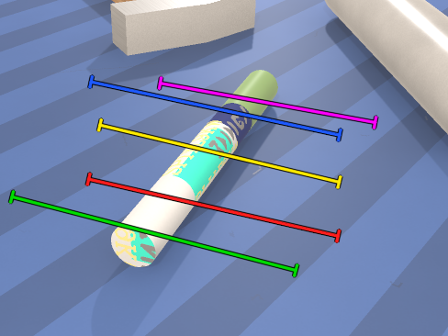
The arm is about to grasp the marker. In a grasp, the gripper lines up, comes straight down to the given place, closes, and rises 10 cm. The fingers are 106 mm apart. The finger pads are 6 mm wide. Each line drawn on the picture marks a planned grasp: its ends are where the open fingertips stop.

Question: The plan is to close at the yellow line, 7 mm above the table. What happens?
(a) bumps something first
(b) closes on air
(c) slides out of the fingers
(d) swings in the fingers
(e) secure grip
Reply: e
